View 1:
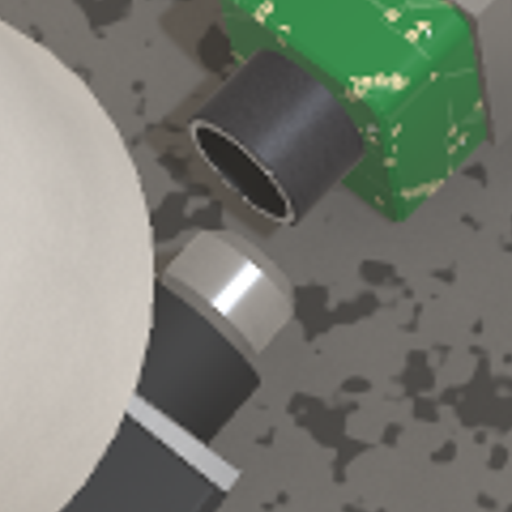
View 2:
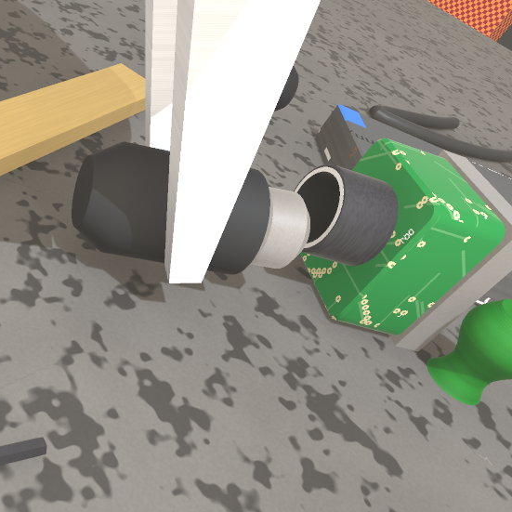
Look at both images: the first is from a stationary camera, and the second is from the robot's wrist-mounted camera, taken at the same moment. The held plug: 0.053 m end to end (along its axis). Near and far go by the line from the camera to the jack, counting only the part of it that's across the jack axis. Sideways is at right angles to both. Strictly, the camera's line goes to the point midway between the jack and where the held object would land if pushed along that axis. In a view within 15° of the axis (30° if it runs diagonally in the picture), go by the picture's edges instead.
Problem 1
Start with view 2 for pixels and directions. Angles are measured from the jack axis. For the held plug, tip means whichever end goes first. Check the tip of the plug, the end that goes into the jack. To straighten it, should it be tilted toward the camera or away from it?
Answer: Away from it
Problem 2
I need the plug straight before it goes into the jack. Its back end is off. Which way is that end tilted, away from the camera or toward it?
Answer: Away from the camera.
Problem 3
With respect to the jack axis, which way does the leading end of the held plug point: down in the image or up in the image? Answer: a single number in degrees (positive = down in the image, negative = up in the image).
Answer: -5
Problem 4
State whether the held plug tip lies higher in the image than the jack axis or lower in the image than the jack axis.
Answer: lower
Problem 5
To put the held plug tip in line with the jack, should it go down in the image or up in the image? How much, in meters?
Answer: up, 0.0070 m
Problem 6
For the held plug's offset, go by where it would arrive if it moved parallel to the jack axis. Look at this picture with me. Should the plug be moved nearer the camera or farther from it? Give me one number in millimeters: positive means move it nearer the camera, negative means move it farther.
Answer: -8.9 mm
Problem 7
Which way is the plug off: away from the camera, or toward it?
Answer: toward
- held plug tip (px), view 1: (258, 259)
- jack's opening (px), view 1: (241, 172)
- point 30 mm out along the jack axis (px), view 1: (103, 310)
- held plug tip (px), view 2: (293, 232)
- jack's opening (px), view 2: (312, 207)
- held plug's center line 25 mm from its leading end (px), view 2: (196, 213)
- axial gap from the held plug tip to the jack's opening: 0.0087 m
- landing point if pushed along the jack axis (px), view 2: (324, 241)
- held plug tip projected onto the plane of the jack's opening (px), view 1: (297, 219)
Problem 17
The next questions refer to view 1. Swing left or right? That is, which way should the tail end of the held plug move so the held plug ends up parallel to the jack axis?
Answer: left
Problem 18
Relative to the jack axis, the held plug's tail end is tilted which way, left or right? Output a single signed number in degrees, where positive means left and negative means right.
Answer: -3
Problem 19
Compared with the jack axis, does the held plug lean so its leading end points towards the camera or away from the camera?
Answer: towards
